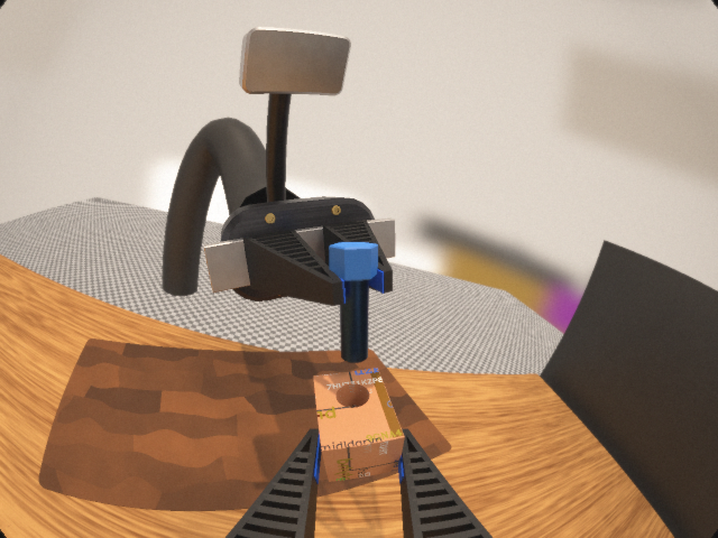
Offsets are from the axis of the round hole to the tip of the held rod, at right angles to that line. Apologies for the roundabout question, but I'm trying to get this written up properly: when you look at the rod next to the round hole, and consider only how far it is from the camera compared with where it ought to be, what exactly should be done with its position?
Move it closer to the camera
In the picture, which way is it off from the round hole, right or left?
right
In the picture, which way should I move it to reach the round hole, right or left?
left
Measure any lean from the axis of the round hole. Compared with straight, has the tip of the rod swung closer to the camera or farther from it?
closer
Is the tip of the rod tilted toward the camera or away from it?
toward
